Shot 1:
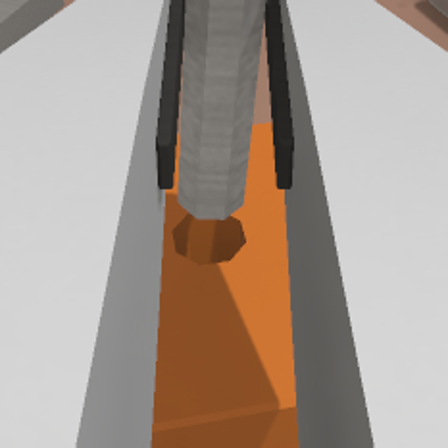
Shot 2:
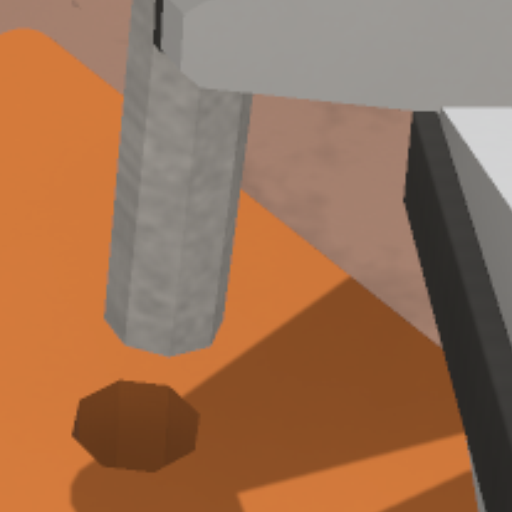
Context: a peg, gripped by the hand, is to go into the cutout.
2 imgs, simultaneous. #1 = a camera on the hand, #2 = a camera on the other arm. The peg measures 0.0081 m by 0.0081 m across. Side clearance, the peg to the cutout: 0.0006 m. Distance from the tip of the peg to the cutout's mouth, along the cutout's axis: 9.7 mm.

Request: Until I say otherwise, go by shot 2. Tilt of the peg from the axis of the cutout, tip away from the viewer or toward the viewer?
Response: toward
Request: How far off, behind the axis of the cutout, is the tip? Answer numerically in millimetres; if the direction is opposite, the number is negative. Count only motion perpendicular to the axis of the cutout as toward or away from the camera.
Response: 1
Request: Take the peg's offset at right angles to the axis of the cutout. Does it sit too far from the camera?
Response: Yes.
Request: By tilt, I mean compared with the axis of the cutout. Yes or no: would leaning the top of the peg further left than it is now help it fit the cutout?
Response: yes
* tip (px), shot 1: (210, 193)
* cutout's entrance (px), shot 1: (208, 236)
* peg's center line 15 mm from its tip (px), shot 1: (217, 104)
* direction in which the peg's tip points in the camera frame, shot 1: [-0.06, 0.80, 0.60]
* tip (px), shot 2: (163, 319)
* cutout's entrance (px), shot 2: (136, 425)
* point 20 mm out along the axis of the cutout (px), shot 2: (145, 222)
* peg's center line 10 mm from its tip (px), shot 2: (176, 206)
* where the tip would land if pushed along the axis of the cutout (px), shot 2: (158, 413)
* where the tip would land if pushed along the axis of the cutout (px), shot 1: (211, 248)
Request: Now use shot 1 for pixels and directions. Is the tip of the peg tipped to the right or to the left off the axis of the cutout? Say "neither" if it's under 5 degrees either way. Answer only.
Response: neither
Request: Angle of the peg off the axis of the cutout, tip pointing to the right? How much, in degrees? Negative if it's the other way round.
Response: -3
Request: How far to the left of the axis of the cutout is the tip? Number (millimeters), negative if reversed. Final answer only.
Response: 0
